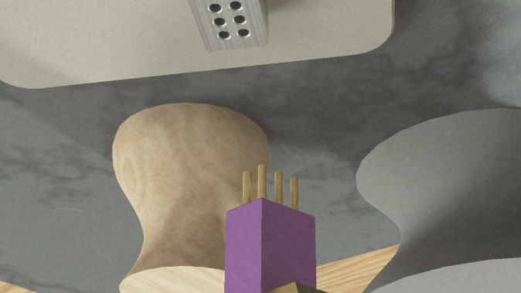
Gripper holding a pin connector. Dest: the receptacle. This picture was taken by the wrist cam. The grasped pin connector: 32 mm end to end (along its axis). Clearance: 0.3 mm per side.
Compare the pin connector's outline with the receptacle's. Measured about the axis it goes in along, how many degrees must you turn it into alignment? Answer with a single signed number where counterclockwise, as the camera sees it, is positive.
-37 degrees
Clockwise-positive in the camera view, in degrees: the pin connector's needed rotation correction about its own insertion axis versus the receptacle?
37°
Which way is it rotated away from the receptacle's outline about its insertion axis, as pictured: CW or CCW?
CCW
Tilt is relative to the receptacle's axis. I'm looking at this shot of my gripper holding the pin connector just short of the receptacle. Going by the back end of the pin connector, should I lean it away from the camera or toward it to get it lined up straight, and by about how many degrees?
Toward the camera, 5°
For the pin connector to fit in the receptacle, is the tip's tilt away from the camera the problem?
No
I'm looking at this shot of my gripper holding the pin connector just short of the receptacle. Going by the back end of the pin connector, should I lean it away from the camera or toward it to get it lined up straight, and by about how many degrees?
Toward the camera, 5°
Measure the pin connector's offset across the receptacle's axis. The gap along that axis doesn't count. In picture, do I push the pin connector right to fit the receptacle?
No
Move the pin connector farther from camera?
No
